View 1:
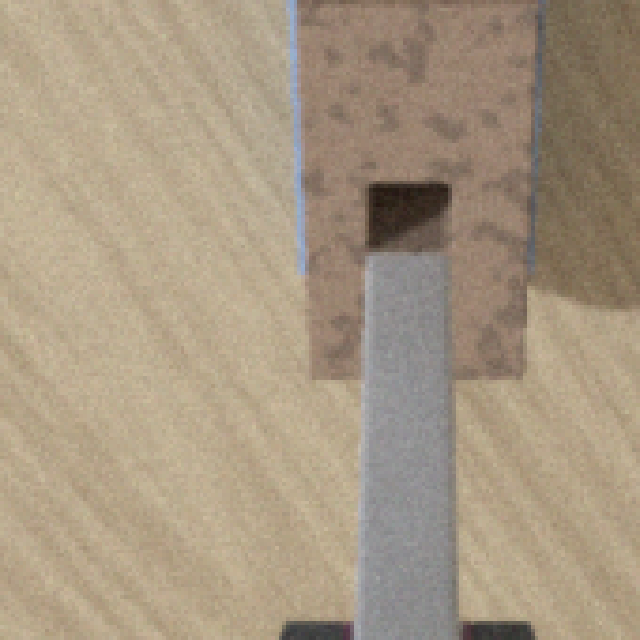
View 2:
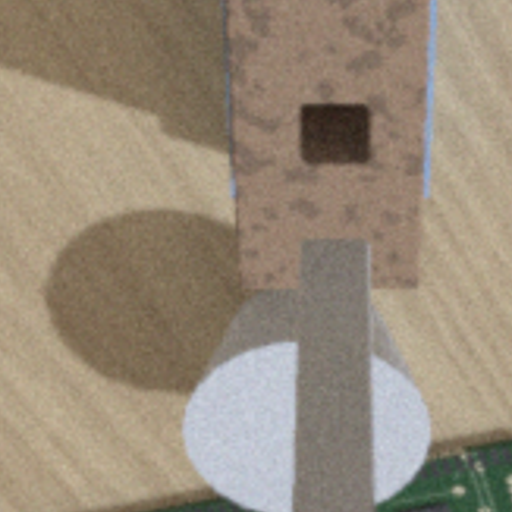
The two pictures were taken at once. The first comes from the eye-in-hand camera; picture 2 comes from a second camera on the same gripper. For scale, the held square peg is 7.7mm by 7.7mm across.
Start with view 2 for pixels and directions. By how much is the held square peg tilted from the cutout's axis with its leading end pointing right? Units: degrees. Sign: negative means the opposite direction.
0

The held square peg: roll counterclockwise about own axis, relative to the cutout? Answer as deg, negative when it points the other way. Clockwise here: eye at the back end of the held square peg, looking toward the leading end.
0

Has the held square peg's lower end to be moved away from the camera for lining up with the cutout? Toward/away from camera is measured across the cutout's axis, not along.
No

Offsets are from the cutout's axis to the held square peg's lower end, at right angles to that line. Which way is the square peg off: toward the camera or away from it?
Away from the camera, 5 mm.

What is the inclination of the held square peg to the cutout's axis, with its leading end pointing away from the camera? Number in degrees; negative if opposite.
0
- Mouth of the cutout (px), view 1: (410, 219)
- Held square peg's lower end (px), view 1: (408, 288)
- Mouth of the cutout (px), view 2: (334, 135)
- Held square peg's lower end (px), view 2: (334, 266)
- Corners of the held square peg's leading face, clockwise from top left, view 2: (299, 239), (370, 239), (369, 293), (300, 293)
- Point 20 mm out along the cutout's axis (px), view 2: (333, 240)
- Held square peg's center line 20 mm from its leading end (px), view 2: (334, 390)
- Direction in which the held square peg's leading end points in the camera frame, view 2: [0.00, -0.64, 0.77]
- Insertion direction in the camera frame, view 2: [0.00, -0.64, 0.77]
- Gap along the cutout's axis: 19 mm
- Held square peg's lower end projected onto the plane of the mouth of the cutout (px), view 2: (335, 168)
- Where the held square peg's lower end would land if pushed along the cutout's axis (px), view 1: (409, 178)

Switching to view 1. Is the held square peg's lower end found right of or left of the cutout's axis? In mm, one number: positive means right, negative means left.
0

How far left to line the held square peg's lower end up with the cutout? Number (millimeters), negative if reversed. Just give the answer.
0
